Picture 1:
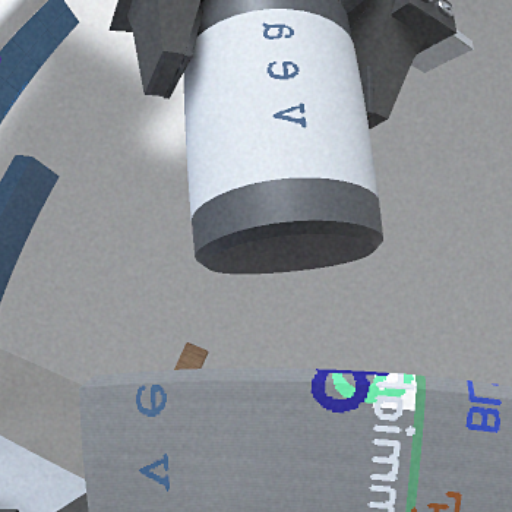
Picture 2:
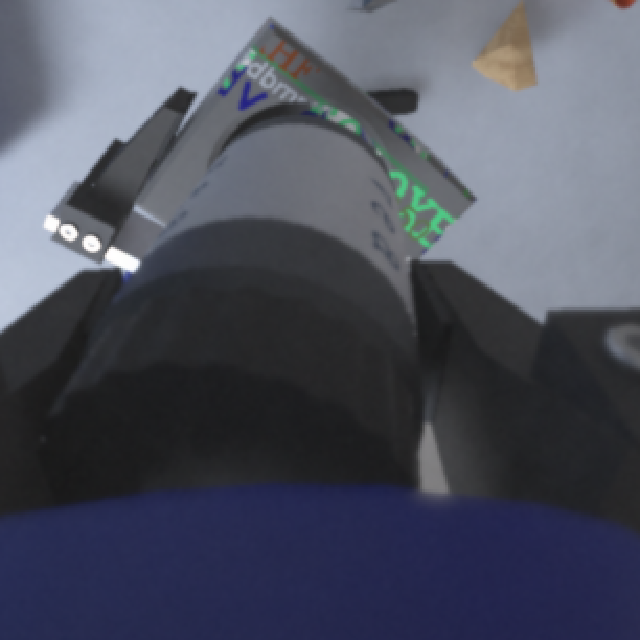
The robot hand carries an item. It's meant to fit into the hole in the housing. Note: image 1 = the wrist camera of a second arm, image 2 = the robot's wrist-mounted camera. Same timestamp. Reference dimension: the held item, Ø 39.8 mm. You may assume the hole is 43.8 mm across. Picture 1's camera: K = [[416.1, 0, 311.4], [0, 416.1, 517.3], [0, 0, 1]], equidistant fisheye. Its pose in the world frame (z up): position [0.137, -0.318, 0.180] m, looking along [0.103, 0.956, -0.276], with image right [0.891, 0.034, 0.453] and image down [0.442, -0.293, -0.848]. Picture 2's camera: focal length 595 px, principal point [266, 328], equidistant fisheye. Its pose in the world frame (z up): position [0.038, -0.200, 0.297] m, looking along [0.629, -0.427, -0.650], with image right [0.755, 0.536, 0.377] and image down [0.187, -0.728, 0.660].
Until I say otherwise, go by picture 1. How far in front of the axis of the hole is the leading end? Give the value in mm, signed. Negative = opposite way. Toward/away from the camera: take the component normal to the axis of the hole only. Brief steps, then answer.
Picture 1: leading end at [290, 256], hole at [302, 372]
Picture 2: leading end at [301, 205], hole at [299, 187]
Let g be the gap along the axis, d the offset away from picture 1's camera, and s the offset to the right in picture 1
s ≈ -3.4 mm
In picture 1 it looks 25.8 mm out along the axis: 1.0 g - 0.02 d = 25.8
In picture 2 it looks 3.9 mm out along the axis: 0.33 g - 0.73 d + 0.6 s = 3.9
Solving: g = 25.9 mm, d = 3.6 mm
Answer: -3.6
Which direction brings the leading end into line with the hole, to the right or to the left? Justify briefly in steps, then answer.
Leading end at [290, 256], hole at [302, 372]
Gap along the axis ≈ 25.9 mm
Pushed straight in, it lands at [285, 372]
Its miss has a component of 16.3 px to the left
Scale that way ≈ 4.82 px/mm
Offset = 16.3 / 4.82 = 3.4 mm
Answer: Right
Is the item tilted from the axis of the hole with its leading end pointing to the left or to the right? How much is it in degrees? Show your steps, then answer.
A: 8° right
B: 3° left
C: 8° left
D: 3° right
Leading end at [290, 256]
50 mm back along its center line: [271, 77]
If it were straight, that would be at [300, 84]
The difference has a component of 28.6 px to the left
At about 4.29 px/mm, that's 28.6 / 4.29 = 6.7 mm
Its tail end leans asin(6.7 / 50) = 8° that way, so its leading end points to the right
Answer: A
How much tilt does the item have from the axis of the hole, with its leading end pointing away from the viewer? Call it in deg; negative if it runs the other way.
4
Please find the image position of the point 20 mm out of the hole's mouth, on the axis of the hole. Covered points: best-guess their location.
[305, 278]
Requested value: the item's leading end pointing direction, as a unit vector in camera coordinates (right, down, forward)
[0.10, 0.91, 0.39]
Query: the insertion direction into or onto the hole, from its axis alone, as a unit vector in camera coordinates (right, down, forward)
[-0.04, 0.95, 0.32]
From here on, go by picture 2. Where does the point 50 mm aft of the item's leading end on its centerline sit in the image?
[268, 336]
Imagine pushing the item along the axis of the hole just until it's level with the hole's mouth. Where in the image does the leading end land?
[294, 168]
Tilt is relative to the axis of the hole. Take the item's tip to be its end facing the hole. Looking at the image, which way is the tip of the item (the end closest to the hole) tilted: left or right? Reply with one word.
right
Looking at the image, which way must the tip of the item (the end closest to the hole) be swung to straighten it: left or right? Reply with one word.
left
